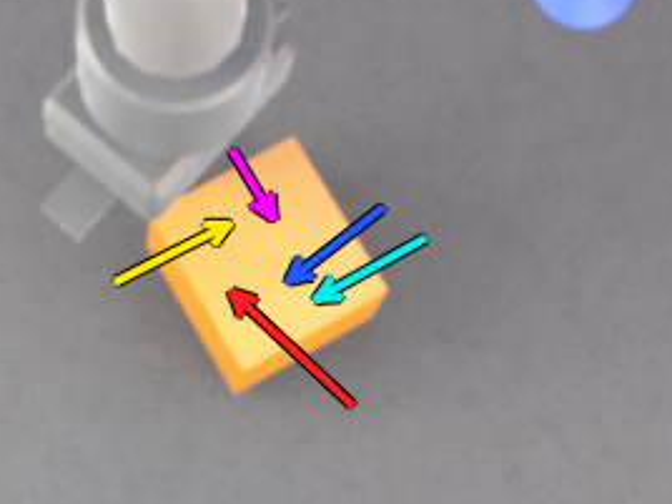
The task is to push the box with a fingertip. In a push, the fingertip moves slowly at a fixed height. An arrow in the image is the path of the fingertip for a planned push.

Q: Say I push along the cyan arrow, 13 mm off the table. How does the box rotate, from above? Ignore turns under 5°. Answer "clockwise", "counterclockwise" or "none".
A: clockwise
